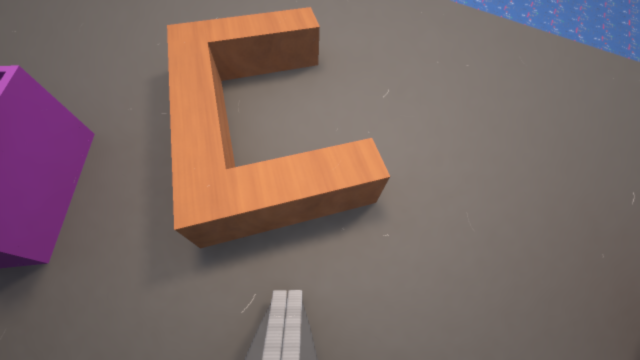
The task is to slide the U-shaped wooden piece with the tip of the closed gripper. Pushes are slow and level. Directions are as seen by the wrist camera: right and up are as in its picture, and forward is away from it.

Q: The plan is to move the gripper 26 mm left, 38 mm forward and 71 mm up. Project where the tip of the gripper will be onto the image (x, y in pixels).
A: (253, 154)

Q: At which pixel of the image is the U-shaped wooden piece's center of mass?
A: (244, 111)

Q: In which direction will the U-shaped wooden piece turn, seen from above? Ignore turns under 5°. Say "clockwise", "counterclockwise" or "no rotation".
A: no rotation

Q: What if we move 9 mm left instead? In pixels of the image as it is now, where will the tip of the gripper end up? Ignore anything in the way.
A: (269, 295)
